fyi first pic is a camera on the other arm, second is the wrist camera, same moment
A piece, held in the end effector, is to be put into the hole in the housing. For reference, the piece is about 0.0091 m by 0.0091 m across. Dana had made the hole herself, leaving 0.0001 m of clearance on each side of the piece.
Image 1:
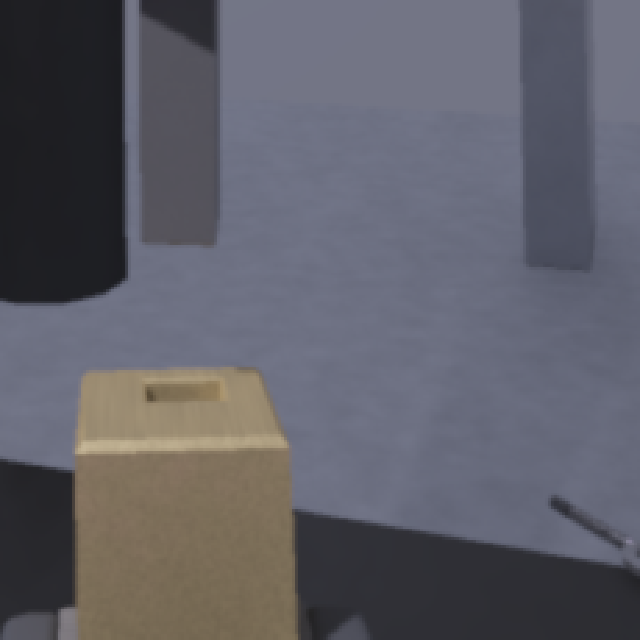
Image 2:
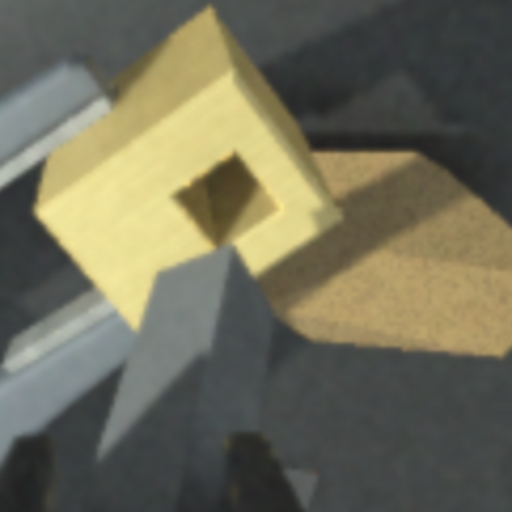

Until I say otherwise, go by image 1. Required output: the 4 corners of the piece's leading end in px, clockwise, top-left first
(151, 215), (216, 217), (212, 246), (144, 243)
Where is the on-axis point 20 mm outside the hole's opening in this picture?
(180, 221)
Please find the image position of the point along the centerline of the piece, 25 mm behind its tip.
(180, 32)
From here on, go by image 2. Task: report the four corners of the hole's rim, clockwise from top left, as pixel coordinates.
(173, 196), (236, 152), (281, 210), (218, 253)
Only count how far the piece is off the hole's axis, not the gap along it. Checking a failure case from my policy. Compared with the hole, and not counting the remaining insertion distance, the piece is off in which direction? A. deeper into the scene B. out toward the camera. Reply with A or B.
A
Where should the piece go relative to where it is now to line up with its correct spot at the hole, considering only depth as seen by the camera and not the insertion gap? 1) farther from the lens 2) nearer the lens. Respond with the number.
2
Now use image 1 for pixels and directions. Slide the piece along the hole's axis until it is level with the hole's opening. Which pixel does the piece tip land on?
(185, 397)
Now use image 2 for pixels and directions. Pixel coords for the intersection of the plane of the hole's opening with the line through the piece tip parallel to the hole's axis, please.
(204, 218)
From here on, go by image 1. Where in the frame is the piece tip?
(181, 230)
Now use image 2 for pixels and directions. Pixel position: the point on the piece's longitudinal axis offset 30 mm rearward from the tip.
(167, 501)
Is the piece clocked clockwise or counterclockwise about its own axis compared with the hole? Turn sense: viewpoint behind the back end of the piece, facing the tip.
clockwise
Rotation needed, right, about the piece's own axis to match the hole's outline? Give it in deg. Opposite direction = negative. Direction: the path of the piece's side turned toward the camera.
-7
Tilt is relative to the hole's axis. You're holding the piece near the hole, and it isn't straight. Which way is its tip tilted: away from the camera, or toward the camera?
toward
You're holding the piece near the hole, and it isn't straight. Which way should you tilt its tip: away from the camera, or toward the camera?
away
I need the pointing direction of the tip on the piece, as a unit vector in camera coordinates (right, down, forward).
[0.19, -0.48, 0.85]
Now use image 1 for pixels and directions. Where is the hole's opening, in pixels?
(184, 389)
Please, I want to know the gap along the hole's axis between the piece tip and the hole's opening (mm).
19.6 mm
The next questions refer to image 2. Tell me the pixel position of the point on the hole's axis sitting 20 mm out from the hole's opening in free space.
(243, 273)
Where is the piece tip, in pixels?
(215, 288)
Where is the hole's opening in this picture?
(227, 203)
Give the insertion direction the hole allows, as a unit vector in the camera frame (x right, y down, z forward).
[-0.01, -0.34, 0.94]
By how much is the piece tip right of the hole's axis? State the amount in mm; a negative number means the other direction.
-3.2
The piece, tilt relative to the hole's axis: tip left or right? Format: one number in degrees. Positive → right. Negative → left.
13
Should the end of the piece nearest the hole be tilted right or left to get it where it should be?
left
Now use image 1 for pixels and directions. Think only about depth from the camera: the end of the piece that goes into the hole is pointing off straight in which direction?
Away from the camera
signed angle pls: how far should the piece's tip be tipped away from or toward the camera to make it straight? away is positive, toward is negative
-15°
